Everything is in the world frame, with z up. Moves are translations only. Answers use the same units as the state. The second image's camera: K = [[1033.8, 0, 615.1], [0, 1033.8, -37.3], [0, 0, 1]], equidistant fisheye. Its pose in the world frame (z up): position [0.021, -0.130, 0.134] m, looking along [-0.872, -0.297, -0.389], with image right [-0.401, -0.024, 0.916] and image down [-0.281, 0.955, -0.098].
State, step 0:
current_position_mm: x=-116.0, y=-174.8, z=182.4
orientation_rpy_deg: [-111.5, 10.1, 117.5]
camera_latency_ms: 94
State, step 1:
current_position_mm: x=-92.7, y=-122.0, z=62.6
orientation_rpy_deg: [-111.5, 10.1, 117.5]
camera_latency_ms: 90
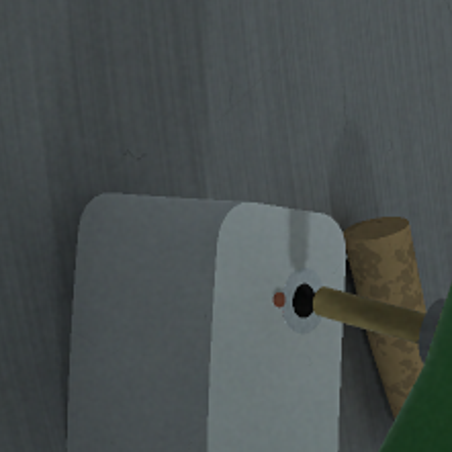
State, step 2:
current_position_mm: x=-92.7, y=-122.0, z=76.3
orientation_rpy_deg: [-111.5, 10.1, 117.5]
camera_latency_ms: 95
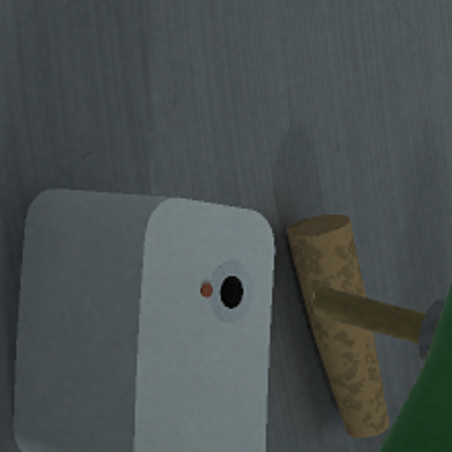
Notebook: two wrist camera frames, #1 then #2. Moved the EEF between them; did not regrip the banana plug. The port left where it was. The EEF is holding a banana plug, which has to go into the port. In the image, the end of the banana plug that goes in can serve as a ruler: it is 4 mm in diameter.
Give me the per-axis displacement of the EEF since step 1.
x=0.0, y=0.0, z=13.7
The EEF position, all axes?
x=-92.7, y=-122.0, z=76.3
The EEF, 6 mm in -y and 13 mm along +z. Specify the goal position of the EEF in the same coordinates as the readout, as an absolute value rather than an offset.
x=-92.7, y=-128.0, z=89.3
